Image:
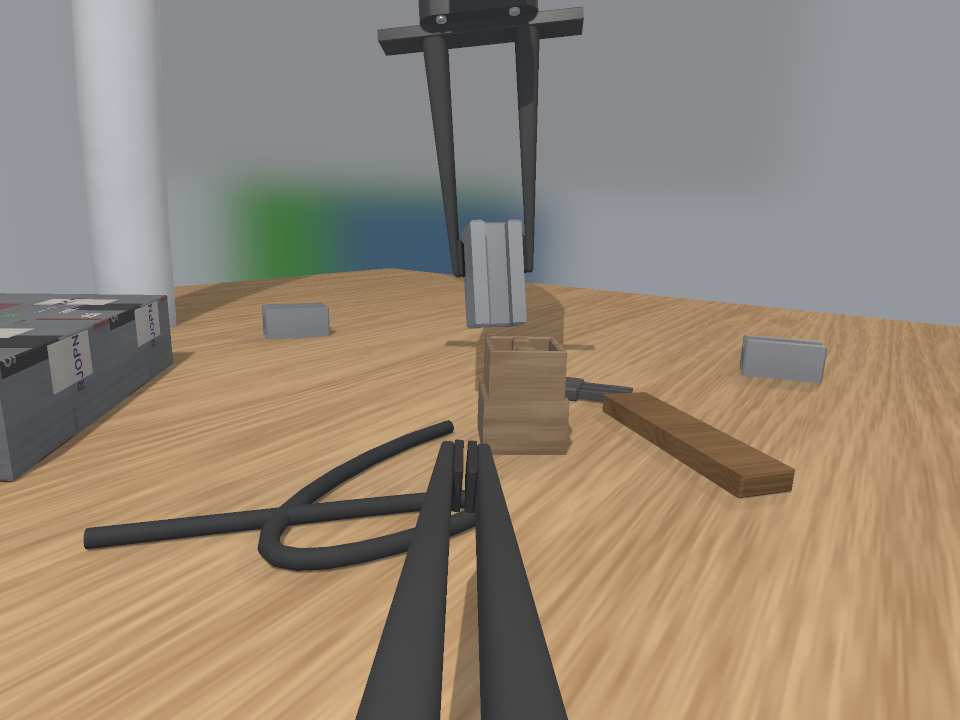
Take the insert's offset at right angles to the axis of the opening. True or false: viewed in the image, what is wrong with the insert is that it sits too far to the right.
False

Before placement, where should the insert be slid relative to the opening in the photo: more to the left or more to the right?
It should be slid more to the right.

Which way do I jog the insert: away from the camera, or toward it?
toward

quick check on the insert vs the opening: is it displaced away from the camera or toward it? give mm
away from the camera, 20.6 mm

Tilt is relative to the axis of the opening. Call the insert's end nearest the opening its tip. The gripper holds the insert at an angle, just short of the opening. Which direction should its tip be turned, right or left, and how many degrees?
Left, 5.6 degrees

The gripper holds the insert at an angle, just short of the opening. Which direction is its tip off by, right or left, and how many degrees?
Right, 5.6 degrees

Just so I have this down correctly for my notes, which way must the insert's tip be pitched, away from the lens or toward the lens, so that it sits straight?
Away

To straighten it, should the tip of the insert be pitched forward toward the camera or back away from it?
The tip should be pitched back away from the camera.
